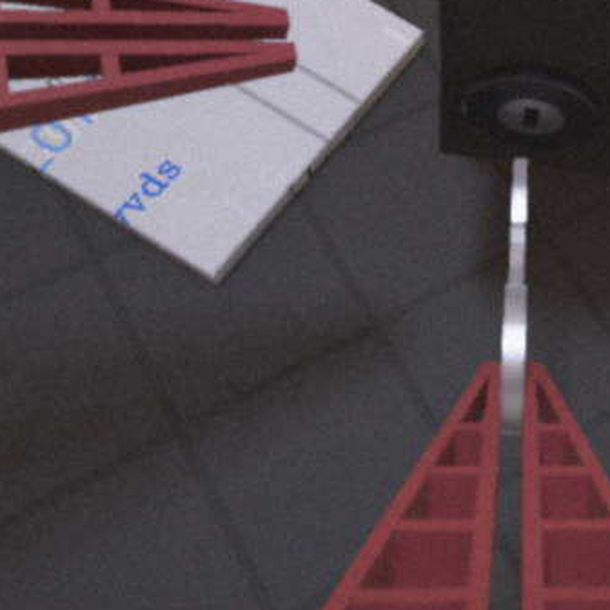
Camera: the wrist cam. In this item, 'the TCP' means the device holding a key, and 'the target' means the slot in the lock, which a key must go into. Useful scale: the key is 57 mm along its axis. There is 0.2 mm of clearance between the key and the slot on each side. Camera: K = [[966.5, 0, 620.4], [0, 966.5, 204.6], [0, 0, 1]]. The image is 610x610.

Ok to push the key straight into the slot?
Not yet. Swing the key's back end 4.2° left and 8.6° to the far side, pivoting on its tip. Roll it 3.4° clockwise, as seen from its back end. Shift the key 1 mm right and 8 mm to the near side. Then slide it straight in.
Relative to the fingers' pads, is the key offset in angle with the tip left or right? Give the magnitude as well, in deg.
right, 0.2°
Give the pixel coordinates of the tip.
[520, 161]
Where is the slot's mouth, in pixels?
[530, 117]
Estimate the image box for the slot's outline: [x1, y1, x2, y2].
[522, 106, 540, 127]
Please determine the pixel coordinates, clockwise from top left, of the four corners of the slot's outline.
[524, 106], [540, 108], [536, 127], [522, 125]
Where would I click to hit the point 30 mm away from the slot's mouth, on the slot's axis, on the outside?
[513, 254]
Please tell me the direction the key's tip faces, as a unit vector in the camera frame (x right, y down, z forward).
[-0.03, -0.83, 0.56]
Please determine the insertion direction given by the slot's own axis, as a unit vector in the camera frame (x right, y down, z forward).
[0.07, -0.90, 0.44]
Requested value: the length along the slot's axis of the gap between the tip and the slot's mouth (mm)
6 mm
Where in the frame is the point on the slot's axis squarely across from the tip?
[527, 144]
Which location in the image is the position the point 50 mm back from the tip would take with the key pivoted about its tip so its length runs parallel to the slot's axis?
[489, 402]
